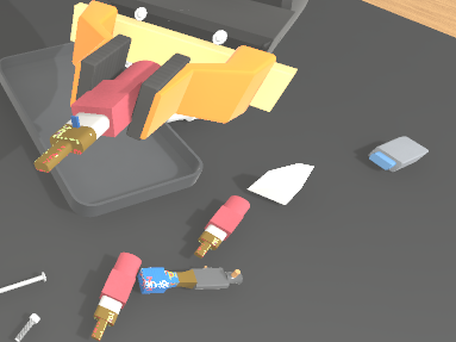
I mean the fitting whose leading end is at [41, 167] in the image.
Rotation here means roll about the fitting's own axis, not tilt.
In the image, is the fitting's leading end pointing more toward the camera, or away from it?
toward
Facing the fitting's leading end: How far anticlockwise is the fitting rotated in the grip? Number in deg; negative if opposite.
20
